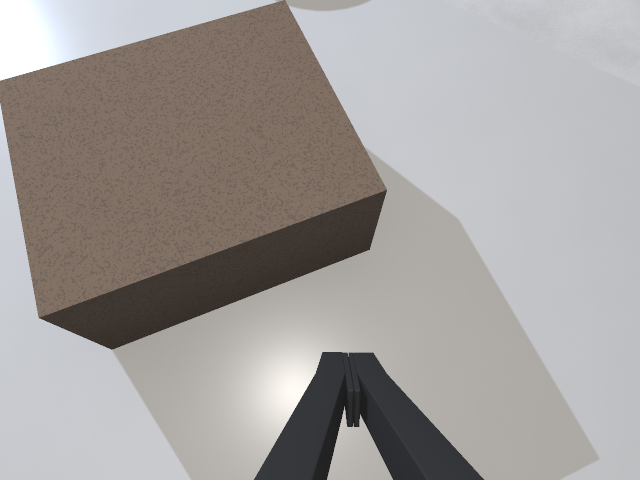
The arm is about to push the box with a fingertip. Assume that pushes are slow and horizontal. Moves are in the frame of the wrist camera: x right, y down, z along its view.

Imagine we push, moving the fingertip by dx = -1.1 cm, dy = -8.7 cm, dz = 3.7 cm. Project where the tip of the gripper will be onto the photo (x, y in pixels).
(314, 121)

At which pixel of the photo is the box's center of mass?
(199, 173)

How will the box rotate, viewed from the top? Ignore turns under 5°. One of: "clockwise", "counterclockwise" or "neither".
counterclockwise

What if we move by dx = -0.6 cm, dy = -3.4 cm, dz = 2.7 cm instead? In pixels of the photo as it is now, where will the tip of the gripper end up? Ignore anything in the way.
(328, 256)

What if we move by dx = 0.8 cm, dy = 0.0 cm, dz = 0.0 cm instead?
(372, 367)

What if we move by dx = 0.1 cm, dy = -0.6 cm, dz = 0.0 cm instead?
(352, 348)

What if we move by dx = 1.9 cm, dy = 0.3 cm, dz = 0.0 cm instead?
(407, 376)

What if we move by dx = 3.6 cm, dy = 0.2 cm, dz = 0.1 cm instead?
(461, 372)
